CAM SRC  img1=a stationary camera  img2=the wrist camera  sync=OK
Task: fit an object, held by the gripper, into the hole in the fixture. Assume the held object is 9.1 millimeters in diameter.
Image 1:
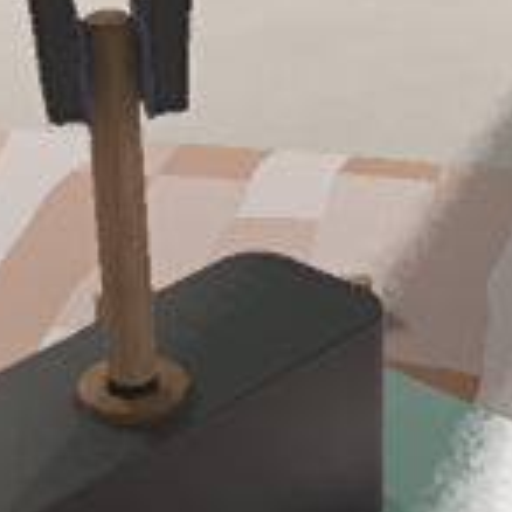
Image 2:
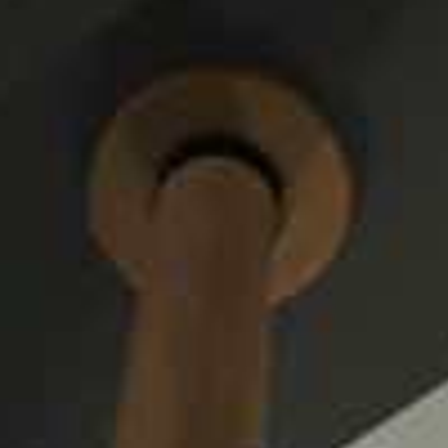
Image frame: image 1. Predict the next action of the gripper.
It's lined up and straight, so slide it straight in.
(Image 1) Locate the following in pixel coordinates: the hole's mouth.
(132, 382)
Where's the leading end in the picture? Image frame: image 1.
(132, 375)
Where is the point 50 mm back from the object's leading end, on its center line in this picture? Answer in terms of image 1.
(114, 126)
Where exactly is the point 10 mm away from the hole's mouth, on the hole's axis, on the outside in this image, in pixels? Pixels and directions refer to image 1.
(129, 335)
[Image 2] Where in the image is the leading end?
(216, 207)
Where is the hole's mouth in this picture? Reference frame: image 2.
(218, 197)
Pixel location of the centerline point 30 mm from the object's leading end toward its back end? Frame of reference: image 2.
(194, 392)
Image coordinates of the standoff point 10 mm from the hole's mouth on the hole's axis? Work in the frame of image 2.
(212, 250)
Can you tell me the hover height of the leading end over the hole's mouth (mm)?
1.3 mm
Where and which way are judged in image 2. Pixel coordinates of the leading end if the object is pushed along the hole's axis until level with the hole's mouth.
(217, 201)
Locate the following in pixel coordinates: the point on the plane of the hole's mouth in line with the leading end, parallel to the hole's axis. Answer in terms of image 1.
(133, 381)
